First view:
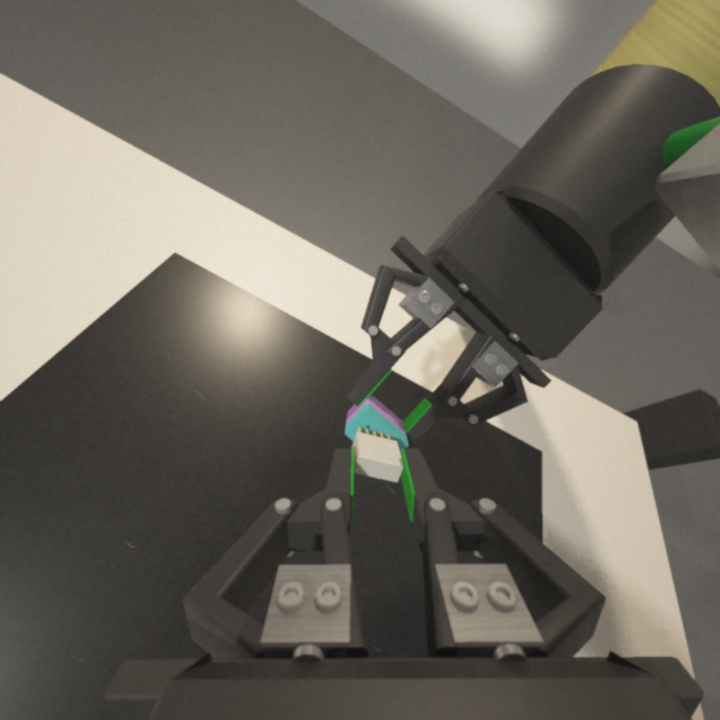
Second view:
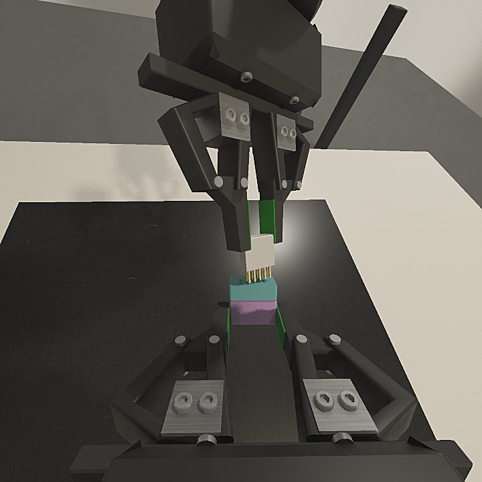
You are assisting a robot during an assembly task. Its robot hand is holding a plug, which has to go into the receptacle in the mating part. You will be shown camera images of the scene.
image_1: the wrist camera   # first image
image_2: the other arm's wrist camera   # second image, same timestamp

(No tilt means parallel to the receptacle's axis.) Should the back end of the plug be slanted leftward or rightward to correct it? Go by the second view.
It should be slanted rightward.
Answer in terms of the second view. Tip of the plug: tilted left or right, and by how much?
Right by 4°
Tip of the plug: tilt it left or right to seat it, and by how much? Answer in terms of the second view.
Left by 4°
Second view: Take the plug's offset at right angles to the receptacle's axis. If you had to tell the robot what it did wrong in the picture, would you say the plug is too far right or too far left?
I'd say it's too far right.
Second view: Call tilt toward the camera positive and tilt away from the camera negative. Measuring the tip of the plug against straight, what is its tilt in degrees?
-2°
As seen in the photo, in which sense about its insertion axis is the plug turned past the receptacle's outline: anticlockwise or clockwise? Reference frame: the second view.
anticlockwise
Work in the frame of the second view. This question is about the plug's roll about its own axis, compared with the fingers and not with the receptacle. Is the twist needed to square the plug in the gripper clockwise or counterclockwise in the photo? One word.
counterclockwise
